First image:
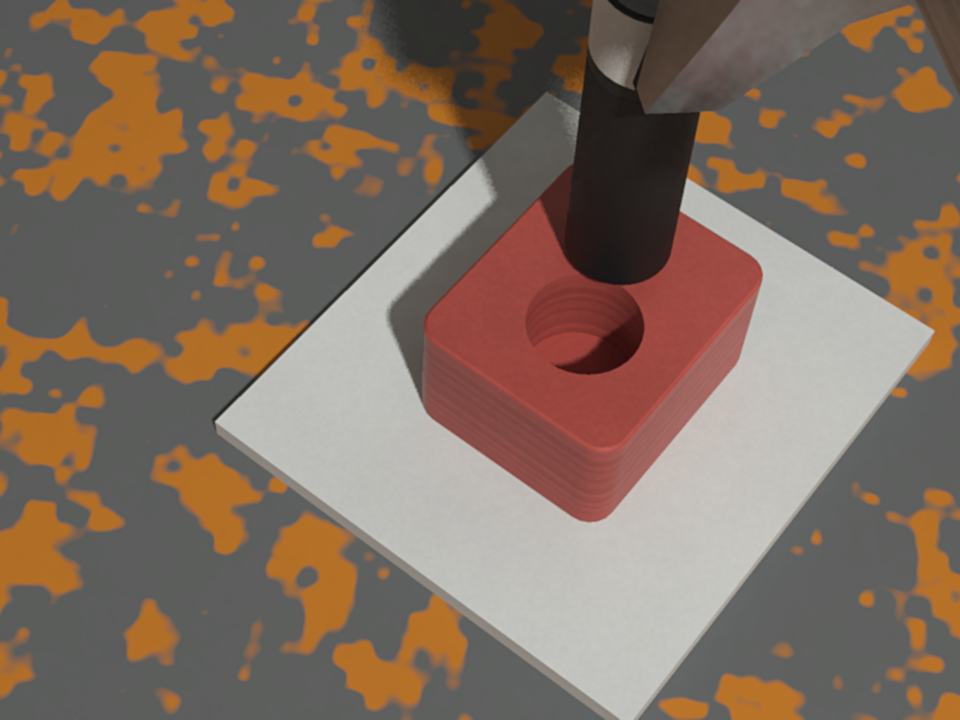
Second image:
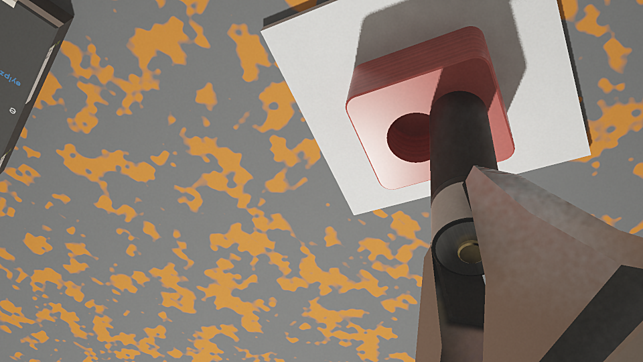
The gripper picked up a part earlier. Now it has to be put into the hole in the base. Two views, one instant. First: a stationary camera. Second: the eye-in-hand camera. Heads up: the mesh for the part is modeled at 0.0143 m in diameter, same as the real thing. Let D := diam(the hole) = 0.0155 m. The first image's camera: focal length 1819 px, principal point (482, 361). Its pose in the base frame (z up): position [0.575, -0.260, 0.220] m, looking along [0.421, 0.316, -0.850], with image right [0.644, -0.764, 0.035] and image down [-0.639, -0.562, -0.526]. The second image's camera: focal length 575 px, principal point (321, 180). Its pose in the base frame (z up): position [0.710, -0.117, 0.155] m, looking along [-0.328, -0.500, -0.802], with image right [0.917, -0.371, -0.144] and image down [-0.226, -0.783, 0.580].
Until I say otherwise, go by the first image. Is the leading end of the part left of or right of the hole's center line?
right
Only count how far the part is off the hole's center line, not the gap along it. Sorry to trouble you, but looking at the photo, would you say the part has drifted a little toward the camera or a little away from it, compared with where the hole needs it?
away
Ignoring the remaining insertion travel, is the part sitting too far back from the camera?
Yes.
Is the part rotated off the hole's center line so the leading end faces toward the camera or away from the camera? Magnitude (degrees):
0.3 deg toward
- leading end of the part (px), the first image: (618, 242)
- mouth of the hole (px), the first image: (584, 323)
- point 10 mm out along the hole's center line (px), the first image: (591, 280)
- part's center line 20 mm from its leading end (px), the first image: (633, 147)
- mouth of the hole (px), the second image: (416, 138)
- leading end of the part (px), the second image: (458, 115)
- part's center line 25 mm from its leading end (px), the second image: (463, 171)
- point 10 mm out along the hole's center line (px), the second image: (415, 159)
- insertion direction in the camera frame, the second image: [0.14, -0.58, 0.80]
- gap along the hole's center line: 1.5 mm
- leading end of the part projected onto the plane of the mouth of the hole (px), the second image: (457, 113)
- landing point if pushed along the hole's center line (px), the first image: (617, 249)
